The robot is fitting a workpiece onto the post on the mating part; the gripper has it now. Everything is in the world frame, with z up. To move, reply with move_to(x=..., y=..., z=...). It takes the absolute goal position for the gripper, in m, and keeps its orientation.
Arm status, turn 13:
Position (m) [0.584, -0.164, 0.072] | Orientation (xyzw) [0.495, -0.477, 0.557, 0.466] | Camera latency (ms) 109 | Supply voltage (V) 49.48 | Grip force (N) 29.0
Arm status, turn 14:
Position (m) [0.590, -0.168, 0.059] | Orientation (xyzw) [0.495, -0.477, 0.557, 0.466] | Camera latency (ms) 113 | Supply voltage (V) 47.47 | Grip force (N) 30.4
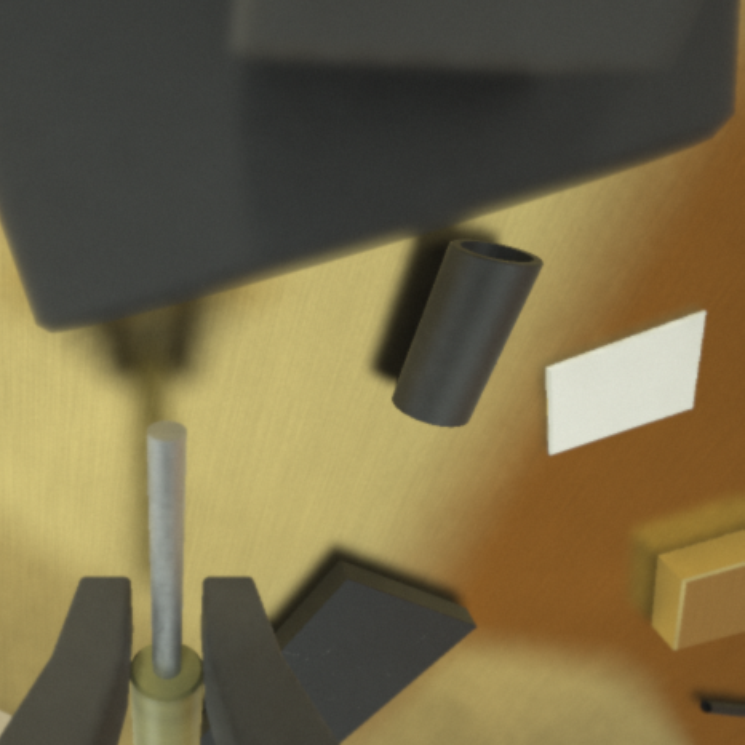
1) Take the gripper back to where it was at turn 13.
move_to(x=0.584, y=-0.164, z=0.072)
